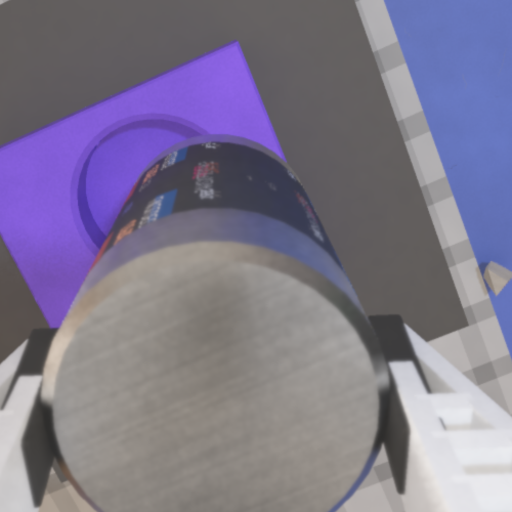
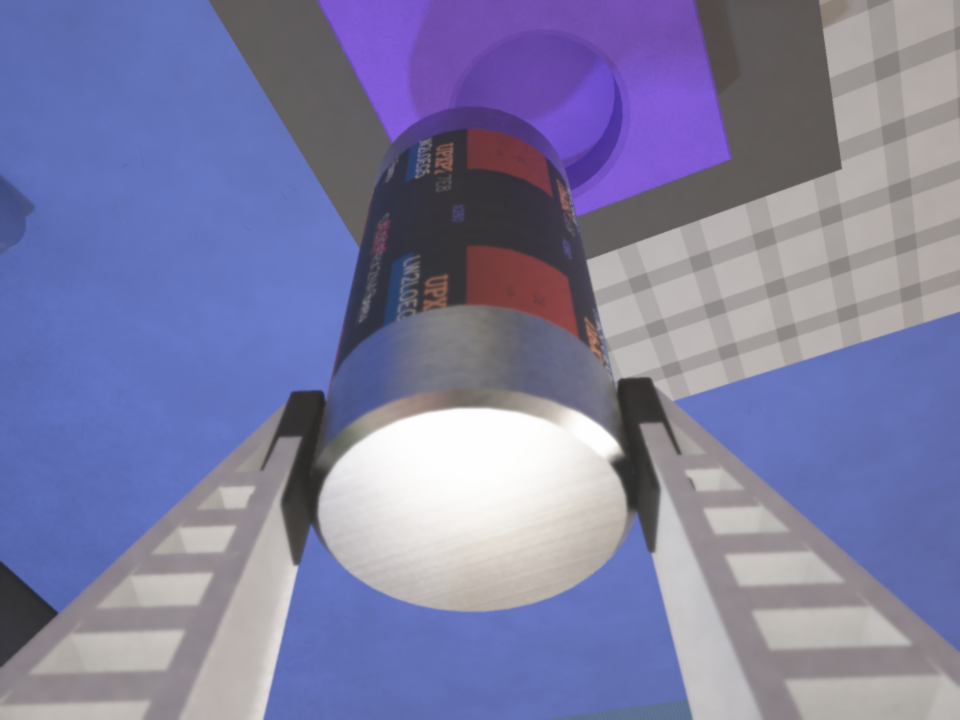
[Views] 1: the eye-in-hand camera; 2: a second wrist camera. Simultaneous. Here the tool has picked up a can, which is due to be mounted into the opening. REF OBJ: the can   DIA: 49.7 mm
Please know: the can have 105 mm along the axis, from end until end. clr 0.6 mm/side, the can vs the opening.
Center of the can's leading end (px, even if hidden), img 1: x=218, y=226
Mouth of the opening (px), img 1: x=155, y=200
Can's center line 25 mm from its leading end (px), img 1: x=217, y=253
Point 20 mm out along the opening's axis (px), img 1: x=150, y=215
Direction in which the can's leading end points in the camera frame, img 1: [0.00, -0.33, 0.94]
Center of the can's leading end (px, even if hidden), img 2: x=471, y=198
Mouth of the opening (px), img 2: x=538, y=125
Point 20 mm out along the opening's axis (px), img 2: x=543, y=153
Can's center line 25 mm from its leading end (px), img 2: x=471, y=248
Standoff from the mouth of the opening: 43 mm
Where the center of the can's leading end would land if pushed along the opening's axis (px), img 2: x=471, y=131
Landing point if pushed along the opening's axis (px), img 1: x=218, y=194
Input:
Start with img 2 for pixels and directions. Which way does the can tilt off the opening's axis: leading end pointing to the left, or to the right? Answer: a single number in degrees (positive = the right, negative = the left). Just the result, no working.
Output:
0
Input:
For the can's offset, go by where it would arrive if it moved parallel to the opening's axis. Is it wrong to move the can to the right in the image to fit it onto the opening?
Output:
No
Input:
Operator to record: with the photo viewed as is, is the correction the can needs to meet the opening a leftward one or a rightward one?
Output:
Rightward
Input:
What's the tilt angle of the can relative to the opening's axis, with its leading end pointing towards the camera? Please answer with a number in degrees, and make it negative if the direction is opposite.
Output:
-1
